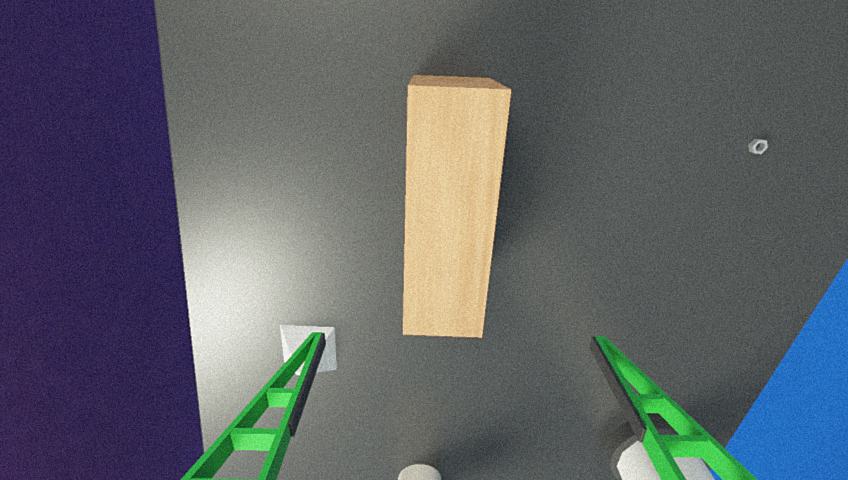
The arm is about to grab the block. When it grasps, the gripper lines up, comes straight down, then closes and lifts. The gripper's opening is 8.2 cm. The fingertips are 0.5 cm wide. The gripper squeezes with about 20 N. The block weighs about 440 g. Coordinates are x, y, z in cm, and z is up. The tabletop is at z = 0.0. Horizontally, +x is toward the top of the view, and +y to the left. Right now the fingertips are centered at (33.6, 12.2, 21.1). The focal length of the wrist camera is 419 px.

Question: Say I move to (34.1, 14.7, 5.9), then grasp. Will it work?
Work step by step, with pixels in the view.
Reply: Open fingertips: (339, 180) and (468, 181)
Their height above the table: 5.9 cm
Way in: a finger hits the block at (474, 191).
Answer: No.

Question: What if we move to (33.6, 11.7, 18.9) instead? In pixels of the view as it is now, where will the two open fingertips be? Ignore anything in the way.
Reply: (355, 299) and (585, 302)

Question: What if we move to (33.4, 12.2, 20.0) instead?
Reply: (333, 321) and (577, 325)
